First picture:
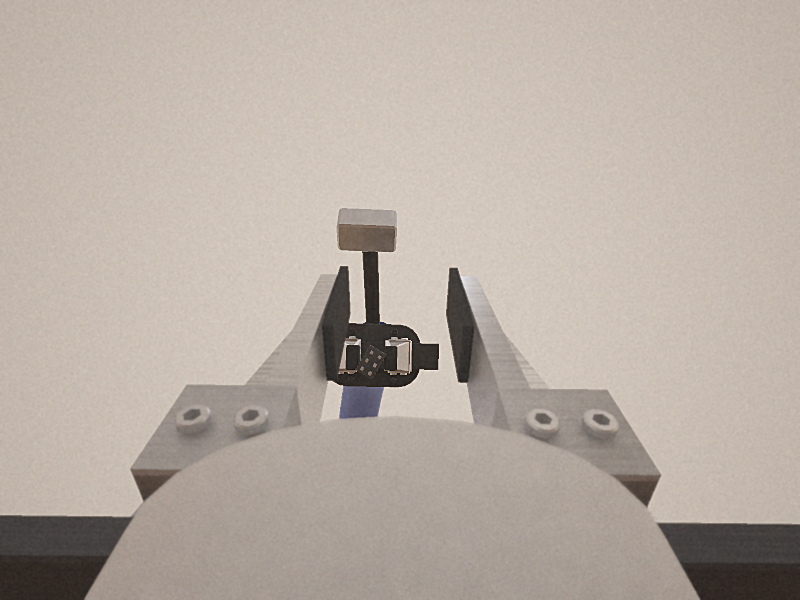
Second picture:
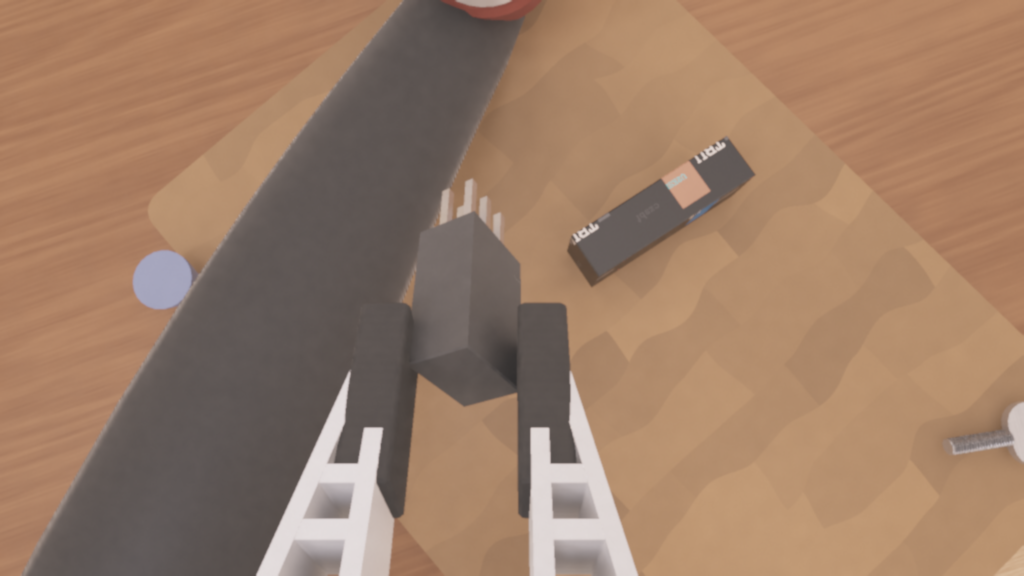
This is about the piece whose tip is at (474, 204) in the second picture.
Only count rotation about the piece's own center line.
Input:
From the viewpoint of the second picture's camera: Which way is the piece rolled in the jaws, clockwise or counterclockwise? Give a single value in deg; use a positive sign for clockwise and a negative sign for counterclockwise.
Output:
-29.3
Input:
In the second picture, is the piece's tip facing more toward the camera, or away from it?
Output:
away
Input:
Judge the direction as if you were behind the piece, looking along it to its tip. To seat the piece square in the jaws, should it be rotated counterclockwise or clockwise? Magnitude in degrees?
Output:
29.3° clockwise
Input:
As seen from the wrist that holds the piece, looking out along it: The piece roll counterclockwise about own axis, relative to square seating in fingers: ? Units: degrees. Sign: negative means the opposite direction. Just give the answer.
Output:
29.3
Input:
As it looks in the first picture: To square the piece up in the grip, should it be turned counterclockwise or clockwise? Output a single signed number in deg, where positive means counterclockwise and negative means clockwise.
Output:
29.3
